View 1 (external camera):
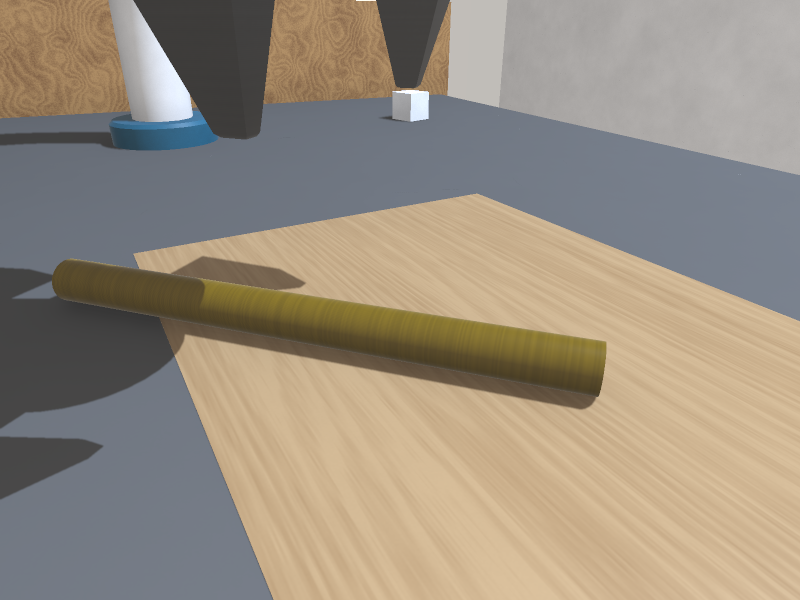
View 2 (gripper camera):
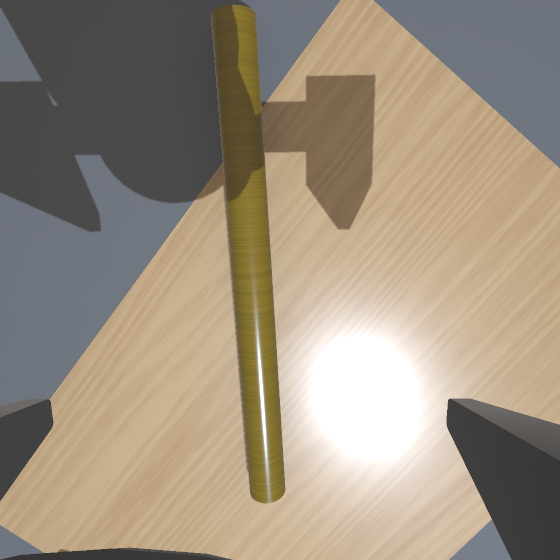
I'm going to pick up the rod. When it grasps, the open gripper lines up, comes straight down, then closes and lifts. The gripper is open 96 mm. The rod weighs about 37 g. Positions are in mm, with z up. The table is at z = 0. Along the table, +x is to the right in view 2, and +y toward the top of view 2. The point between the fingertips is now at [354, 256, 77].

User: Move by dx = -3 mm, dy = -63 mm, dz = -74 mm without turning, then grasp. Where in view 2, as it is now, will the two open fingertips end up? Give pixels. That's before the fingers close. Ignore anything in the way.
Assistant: [156, 452] and [362, 452]

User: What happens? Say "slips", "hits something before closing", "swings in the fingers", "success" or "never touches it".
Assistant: success
